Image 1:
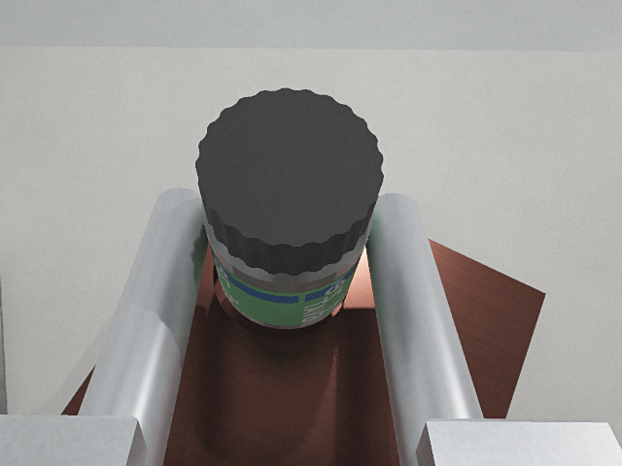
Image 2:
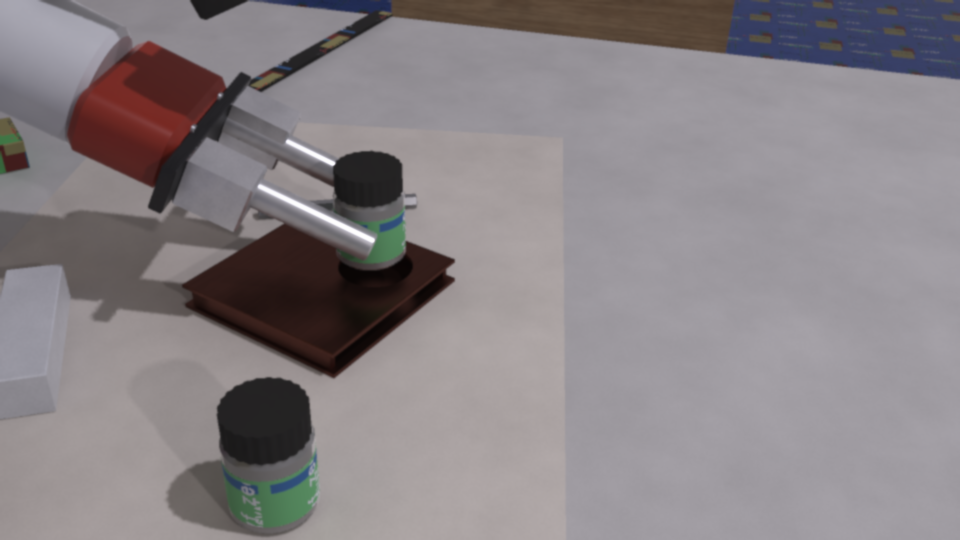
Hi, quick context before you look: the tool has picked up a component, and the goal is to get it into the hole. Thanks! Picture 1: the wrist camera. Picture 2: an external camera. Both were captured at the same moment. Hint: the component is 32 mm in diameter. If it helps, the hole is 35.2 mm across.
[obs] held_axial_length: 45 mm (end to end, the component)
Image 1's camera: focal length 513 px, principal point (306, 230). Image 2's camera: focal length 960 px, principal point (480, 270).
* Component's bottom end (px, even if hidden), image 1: (285, 266)
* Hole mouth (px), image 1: (282, 270)
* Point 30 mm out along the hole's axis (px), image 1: (282, 216)
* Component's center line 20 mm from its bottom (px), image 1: (287, 229)
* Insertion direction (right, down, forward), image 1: [-0.04, 0.44, 0.90]
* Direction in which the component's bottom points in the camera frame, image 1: [-0.05, 0.44, 0.90]
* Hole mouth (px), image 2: (375, 266)
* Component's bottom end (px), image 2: (371, 253)
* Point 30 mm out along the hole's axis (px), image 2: (373, 210)
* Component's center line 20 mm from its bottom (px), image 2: (369, 216)
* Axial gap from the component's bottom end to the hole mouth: 7.4 mm
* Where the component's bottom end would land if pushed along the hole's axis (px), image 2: (371, 266)
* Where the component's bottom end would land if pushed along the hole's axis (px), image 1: (285, 277)
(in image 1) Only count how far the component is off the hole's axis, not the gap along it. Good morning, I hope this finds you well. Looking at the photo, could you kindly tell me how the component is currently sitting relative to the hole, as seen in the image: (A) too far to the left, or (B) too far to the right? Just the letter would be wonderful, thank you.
B
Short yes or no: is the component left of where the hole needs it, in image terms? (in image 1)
No
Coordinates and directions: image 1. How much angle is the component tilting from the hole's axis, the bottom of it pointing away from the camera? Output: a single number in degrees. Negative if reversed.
0
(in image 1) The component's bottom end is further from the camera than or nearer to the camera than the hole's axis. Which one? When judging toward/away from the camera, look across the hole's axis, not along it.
Nearer
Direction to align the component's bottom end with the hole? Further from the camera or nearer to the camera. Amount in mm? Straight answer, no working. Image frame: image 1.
1.8 mm further
